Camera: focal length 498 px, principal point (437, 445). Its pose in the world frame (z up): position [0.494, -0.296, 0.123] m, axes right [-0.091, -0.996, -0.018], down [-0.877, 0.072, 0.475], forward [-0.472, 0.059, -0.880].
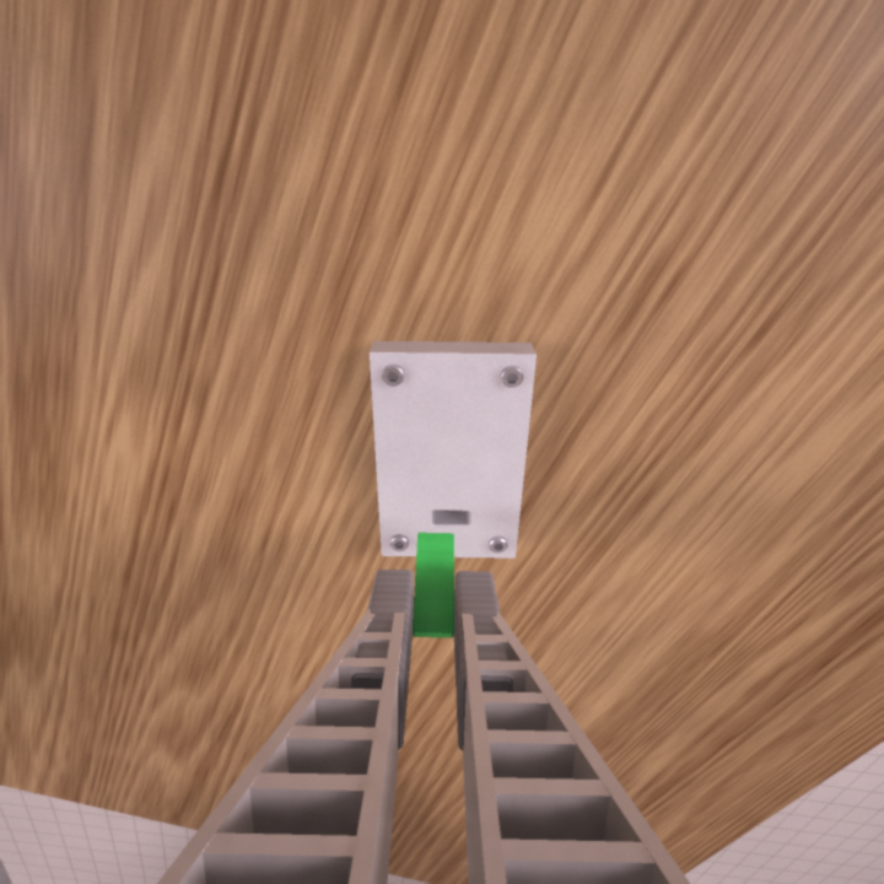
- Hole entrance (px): (450, 518)
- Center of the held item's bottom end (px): (435, 535)
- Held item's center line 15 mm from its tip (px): (434, 590)
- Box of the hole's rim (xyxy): [431, 510, 470, 526]
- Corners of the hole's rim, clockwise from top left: (431, 510), (470, 511), (469, 526), (431, 525)
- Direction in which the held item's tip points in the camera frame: [0.02, -0.75, 0.66]
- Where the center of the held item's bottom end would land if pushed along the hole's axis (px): (436, 509)

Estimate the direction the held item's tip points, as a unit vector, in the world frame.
[0.35, -0.04, -0.94]

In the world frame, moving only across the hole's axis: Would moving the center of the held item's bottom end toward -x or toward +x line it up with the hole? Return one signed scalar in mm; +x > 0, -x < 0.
-3.5

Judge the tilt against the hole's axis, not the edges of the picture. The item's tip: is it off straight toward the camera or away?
Toward, by 20°.

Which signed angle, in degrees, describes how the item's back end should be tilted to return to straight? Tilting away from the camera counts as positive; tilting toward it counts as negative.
-20°

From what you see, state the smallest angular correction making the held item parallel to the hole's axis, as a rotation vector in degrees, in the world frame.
[2, 20, 0]

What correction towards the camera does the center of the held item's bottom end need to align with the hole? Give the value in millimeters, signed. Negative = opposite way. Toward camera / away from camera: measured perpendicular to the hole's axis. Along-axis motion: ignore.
-3.1

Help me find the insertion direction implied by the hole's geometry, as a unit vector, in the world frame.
[0.00, 0.00, -1.00]
